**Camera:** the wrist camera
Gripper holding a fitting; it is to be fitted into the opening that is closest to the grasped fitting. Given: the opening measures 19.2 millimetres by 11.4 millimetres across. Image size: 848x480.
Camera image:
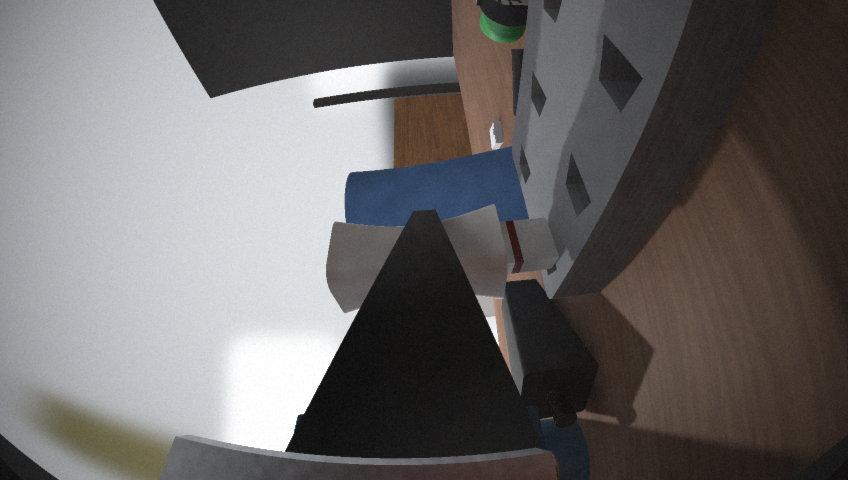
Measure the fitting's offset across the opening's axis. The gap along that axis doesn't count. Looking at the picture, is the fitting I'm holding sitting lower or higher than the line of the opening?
higher

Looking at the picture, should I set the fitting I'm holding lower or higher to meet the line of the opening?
lower

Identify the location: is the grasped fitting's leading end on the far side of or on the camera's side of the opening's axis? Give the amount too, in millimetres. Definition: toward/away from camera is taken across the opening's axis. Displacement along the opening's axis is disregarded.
Camera's side, 5 mm

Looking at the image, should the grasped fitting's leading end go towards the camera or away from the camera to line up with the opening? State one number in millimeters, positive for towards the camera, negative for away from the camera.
-5

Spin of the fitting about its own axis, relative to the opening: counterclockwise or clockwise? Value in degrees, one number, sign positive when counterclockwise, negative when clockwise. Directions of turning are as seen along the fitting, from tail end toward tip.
7.8

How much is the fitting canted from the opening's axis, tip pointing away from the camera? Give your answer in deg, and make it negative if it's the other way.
-1.3
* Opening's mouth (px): (547, 254)
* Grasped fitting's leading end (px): (550, 246)
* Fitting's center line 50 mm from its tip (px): (417, 260)
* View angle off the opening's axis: 72.5°
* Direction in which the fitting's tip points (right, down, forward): [0.99, -0.10, -0.06]
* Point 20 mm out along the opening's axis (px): (498, 258)

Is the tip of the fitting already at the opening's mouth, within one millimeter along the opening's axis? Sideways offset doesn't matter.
Yes
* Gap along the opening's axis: 0 mm
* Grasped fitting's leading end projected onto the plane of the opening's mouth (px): (551, 245)
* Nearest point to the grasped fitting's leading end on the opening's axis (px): (547, 254)
